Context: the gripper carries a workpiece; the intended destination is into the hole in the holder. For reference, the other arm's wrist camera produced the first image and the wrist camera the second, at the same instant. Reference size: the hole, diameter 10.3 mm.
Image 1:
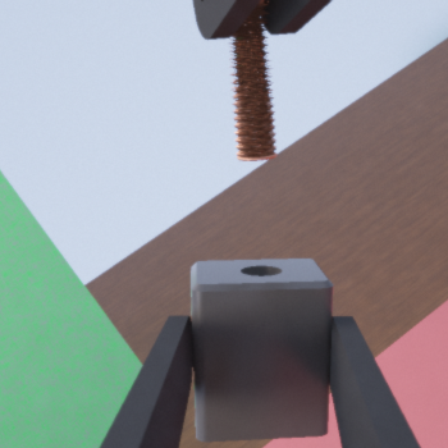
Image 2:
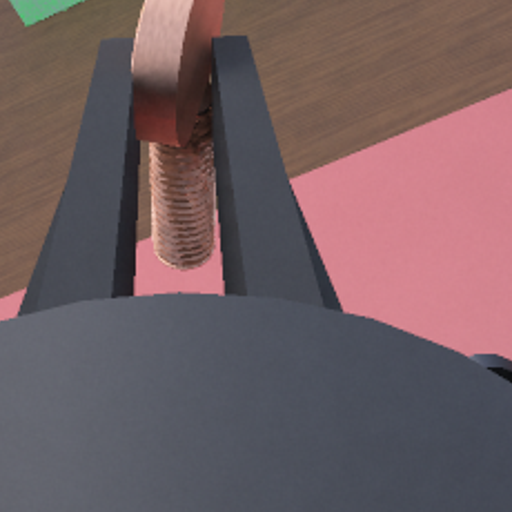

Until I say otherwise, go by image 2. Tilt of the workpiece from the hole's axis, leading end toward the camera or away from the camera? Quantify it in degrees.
4° away
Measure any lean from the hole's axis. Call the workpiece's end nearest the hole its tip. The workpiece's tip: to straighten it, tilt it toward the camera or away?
Toward, by 4°.
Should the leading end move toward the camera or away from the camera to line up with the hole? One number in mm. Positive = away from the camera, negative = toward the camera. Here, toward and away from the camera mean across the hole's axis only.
-3.3
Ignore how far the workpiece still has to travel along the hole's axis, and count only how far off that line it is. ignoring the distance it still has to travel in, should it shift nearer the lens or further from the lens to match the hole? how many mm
nearer the lens, 3.3 mm
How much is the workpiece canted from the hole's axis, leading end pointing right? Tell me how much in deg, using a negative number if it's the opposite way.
5
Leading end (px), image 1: [256, 157]
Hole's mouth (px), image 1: [261, 270]
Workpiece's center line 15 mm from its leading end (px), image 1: [252, 90]
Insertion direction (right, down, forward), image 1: [0.00, 0.95, 0.30]
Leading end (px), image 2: [184, 246]
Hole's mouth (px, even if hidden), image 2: [171, 369]
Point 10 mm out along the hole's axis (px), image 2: [175, 331]
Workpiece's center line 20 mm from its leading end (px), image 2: [182, 159]
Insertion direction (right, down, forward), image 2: [-0.07, 0.81, 0.59]
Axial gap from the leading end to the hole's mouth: 26.7 mm
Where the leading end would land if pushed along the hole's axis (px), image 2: [171, 353]
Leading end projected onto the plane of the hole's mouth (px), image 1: [257, 267]
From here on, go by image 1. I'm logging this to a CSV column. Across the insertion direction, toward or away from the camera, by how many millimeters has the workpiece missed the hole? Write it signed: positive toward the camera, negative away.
-3.1
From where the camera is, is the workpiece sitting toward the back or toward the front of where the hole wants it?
back
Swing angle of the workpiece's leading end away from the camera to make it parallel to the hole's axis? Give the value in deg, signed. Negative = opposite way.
-5
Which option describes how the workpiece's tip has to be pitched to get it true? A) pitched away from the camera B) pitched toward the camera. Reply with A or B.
B
